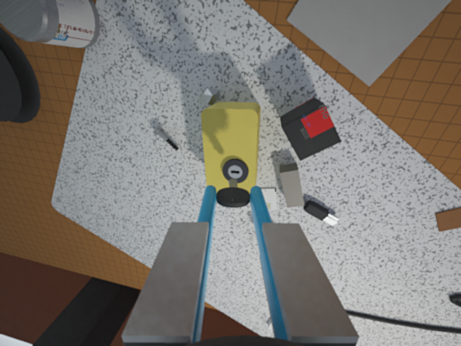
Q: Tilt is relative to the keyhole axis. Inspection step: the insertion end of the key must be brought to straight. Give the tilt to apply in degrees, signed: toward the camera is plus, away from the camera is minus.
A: 8.1°
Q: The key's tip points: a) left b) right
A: a
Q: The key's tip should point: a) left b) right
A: b
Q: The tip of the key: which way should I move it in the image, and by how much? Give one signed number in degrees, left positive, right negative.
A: -9.2°
